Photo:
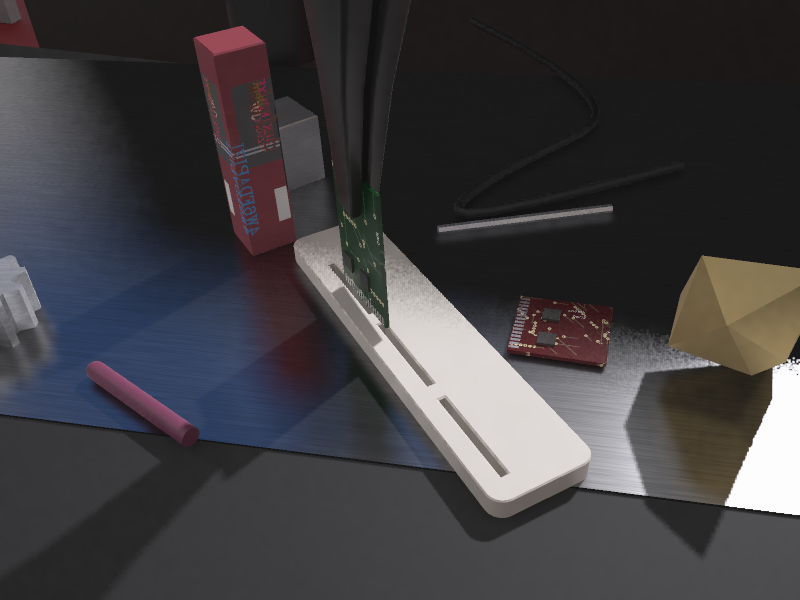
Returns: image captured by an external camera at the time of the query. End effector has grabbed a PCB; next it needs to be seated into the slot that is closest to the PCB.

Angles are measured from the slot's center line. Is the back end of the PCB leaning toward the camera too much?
No
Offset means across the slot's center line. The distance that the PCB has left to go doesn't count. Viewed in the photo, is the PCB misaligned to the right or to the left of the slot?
Right
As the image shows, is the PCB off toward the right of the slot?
Yes
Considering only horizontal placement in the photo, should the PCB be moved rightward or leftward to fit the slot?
It should be moved leftward.
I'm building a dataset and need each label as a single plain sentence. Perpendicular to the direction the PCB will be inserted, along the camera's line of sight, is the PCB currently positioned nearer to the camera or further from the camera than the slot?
It is positioned nearer to the camera.
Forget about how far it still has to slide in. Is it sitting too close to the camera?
Yes
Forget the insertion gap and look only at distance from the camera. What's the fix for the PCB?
Move it away from the camera.
